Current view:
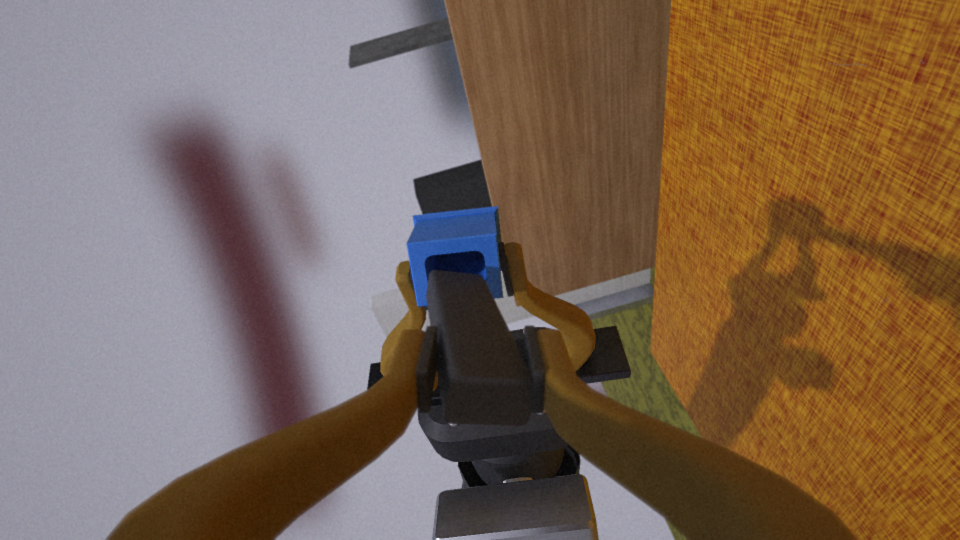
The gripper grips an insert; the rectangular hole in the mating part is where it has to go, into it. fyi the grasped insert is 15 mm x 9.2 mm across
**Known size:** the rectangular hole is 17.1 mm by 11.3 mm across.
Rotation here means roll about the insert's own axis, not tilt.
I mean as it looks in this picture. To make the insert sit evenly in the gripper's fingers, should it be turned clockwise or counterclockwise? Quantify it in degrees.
Counterclockwise, 9.8 degrees
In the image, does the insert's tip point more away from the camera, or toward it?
Away
